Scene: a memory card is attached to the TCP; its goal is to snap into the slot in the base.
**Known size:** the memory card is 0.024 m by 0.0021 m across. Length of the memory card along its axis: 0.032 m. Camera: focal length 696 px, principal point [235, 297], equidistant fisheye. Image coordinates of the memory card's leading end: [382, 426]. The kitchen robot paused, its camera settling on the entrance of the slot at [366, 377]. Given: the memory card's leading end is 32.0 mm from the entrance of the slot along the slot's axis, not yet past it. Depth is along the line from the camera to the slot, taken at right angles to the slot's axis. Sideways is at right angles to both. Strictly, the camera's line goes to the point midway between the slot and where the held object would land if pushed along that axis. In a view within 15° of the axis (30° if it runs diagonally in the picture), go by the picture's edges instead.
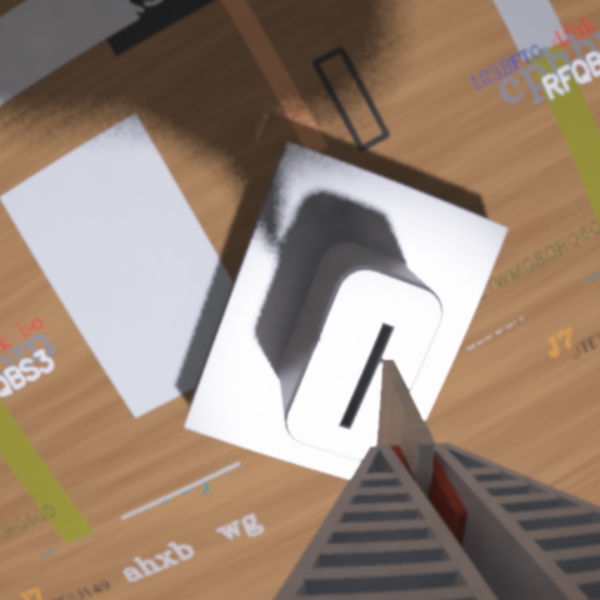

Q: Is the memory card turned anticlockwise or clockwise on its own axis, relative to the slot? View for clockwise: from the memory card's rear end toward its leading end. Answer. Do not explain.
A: anticlockwise
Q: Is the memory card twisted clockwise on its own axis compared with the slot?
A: no
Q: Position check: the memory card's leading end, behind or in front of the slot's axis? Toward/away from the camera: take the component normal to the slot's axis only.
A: in front
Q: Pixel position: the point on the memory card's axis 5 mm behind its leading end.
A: [387, 439]
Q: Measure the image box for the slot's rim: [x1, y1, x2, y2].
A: [339, 323, 393, 428]
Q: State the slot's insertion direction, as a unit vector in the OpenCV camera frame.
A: [0.01, -0.25, 0.97]
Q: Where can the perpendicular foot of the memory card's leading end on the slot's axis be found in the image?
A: [397, 445]
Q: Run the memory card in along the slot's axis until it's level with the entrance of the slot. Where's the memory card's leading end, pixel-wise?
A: [354, 361]
